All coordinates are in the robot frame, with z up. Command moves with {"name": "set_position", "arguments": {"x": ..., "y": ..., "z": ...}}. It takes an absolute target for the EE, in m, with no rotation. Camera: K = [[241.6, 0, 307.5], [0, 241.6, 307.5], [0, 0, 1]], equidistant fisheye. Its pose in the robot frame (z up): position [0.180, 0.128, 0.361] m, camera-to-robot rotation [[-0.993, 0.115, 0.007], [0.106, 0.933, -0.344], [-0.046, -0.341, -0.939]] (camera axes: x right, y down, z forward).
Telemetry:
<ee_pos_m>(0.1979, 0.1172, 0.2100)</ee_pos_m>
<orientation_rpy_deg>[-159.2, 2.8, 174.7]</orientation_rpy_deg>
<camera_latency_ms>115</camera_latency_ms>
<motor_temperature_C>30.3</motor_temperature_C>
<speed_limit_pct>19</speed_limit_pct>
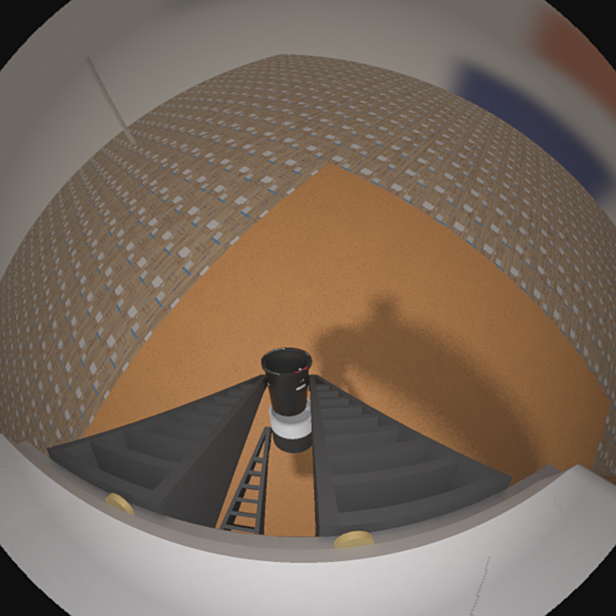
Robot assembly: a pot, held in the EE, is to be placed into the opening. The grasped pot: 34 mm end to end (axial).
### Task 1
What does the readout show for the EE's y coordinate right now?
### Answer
0.1172
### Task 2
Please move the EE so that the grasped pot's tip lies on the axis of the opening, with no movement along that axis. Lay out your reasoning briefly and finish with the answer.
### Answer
Now at (0.1979, 0.1172, 0.2100)
Move by (-0.0004, -0.0131, -0.0159)
x: 0.1979 - 0.0004 = 0.1975
y: 0.1172 - 0.0131 = 0.1041
z: 0.2100 - 0.0159 = 0.1941
Answer: {"name": "set_position", "arguments": {"x": 0.1975, "y": 0.1041, "z": 0.1941}}
